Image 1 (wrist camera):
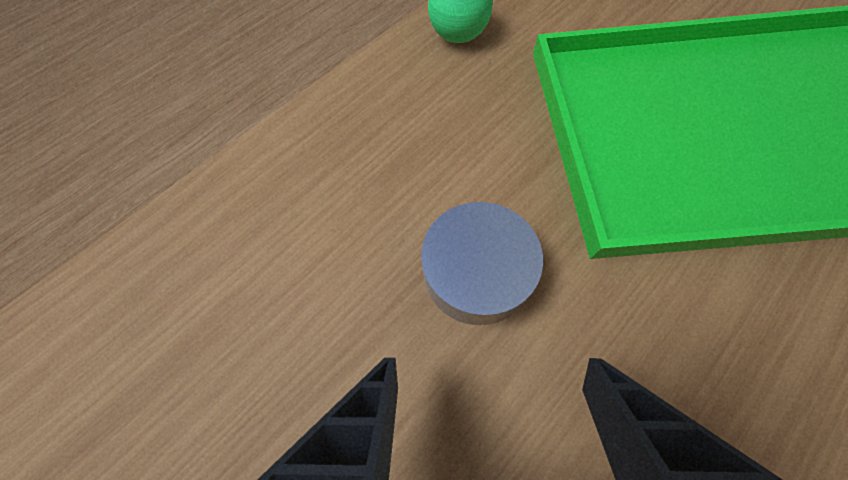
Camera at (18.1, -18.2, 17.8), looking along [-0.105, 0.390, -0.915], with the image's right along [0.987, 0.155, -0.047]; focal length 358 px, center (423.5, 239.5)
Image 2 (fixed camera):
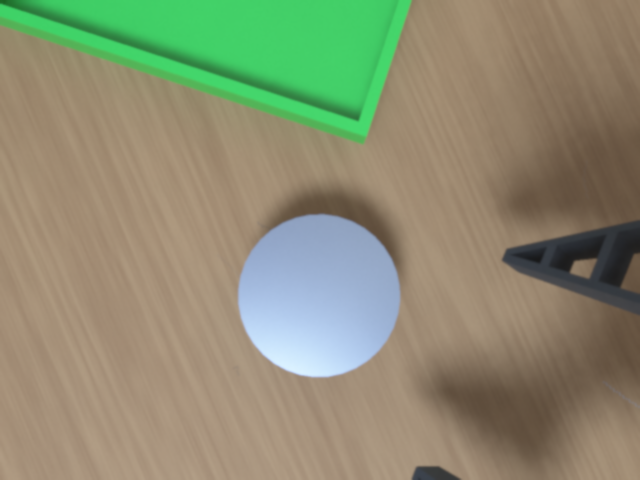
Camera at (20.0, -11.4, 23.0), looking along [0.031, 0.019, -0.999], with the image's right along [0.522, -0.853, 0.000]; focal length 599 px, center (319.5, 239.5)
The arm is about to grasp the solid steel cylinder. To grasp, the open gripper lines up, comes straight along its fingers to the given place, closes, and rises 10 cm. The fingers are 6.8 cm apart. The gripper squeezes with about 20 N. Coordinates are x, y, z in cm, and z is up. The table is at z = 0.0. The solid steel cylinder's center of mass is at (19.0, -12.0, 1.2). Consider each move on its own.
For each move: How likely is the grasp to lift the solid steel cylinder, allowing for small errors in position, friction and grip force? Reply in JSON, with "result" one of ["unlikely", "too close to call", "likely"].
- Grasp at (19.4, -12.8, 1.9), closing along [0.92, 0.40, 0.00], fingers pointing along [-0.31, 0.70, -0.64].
{"result": "too close to call"}
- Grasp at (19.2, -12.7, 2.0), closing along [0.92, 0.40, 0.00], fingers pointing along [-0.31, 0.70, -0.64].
{"result": "likely"}
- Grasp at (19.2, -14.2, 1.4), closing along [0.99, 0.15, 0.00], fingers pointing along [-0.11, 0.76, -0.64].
{"result": "unlikely"}
